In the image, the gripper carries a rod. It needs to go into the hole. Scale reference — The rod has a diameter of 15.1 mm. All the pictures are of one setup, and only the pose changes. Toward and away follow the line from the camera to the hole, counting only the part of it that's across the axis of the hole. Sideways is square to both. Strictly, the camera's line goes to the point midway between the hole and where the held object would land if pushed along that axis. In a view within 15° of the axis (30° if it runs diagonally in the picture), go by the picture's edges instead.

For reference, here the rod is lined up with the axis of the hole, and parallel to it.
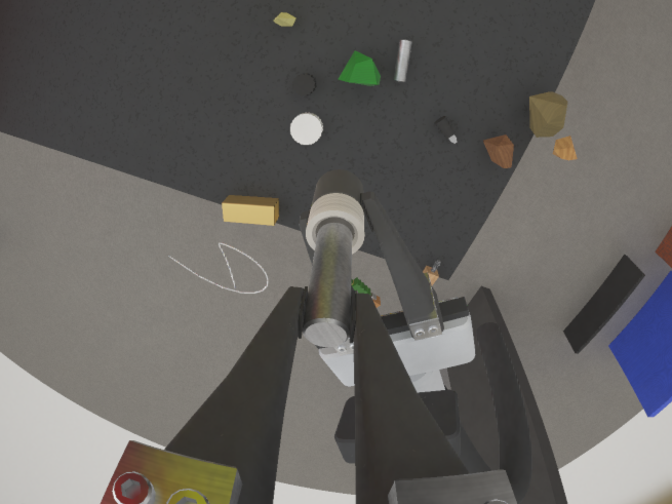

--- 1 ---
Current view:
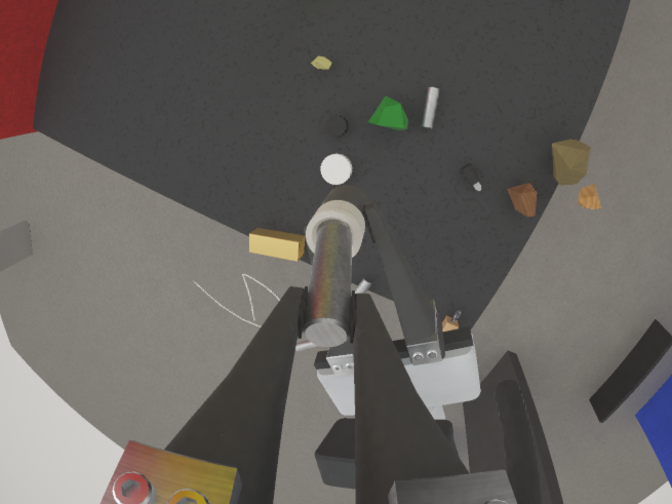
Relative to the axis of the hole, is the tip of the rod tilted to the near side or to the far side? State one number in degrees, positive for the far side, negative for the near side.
-7
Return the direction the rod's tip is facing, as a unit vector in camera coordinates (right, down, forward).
[0.00, -0.63, 0.78]
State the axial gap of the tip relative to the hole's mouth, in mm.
4.1
